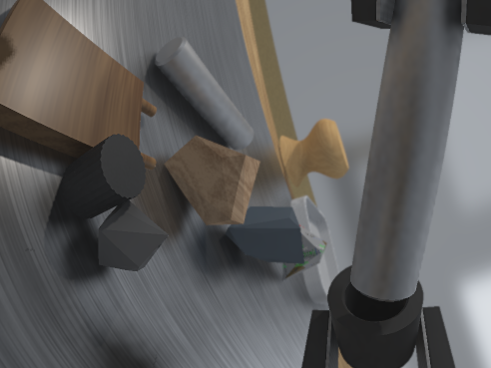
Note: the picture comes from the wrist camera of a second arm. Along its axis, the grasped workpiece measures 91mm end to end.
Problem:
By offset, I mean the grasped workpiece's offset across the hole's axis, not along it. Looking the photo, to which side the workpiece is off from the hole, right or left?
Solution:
Right
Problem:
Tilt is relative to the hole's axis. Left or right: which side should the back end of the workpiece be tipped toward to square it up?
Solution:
Left
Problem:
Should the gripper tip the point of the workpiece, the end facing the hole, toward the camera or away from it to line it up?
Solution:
Away from it
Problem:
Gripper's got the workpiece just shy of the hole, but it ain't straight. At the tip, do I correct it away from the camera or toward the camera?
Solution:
Away
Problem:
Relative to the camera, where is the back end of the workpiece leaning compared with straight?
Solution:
Away from the camera
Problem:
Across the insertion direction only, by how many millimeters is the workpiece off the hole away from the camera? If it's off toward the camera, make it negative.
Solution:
-5.5 mm
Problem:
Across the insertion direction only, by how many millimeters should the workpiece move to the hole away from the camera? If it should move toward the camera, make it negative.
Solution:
+5.5 mm
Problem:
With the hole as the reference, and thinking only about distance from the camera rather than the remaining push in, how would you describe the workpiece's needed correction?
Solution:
Further from the camera
